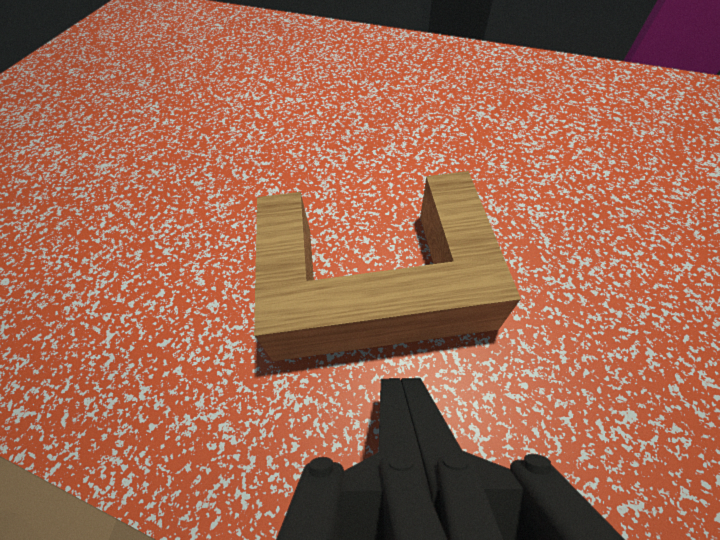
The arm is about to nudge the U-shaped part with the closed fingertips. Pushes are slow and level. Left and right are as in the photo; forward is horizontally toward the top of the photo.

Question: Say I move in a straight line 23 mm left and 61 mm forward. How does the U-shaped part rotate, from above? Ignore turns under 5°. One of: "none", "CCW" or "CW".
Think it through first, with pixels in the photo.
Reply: The push goes from (401, 409) to (341, 265).
In the photo, it goes mostly up.
The center of mass is at (377, 275).
The push's line passes left of the center of mass.
Pushing up, left of the center of mass, turns it clockwise.
Answer: CW

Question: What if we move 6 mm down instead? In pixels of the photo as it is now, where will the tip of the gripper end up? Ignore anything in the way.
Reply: (400, 412)

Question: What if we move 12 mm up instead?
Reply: (403, 401)
